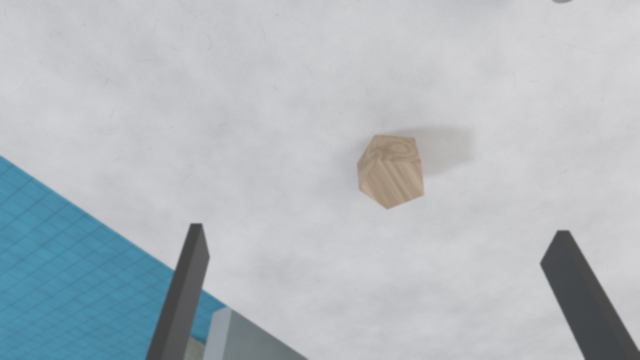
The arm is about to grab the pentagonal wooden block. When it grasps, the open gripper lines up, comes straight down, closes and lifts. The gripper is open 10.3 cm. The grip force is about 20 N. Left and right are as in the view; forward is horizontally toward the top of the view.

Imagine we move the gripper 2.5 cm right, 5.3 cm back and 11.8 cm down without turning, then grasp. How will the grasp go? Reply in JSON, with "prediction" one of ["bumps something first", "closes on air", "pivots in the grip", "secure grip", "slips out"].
{"prediction": "secure grip"}

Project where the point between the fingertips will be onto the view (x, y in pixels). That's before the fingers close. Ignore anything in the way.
(393, 151)
